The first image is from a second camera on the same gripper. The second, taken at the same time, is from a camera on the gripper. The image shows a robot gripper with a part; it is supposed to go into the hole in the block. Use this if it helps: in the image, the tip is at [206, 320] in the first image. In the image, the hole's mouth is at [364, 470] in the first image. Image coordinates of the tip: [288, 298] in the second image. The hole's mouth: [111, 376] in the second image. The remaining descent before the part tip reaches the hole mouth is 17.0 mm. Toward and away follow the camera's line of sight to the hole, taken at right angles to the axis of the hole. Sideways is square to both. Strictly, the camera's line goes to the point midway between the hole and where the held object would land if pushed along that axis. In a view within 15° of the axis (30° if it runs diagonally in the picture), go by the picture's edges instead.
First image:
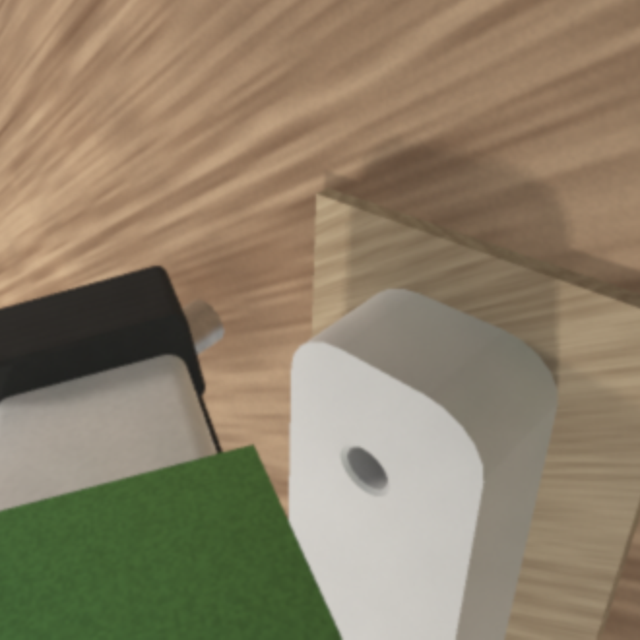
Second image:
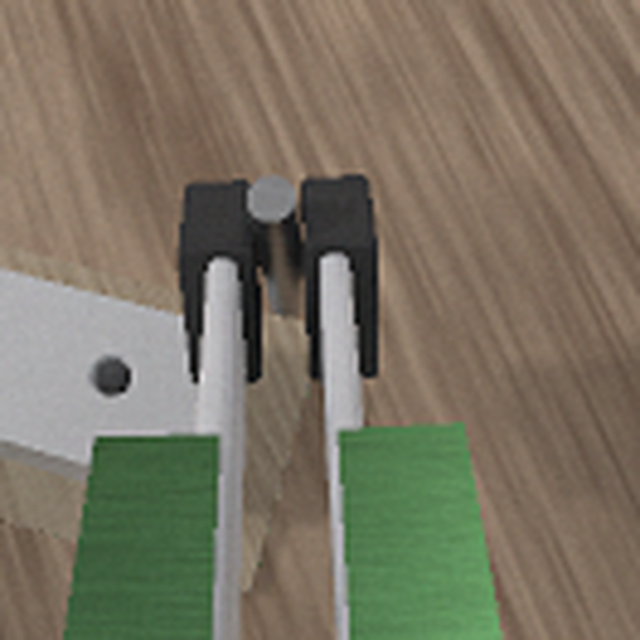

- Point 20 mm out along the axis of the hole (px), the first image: [280, 543]
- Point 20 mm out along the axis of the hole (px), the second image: [91, 340]
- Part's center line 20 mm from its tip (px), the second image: [281, 255]
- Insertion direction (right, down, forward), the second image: [0.04, 0.43, 0.90]
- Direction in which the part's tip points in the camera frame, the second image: [0.07, 0.40, 0.91]
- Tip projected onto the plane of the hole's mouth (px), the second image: [291, 331]
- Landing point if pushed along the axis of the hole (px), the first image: [282, 275]
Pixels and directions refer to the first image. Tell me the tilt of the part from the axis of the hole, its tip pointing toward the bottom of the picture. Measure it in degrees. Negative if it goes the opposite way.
-2
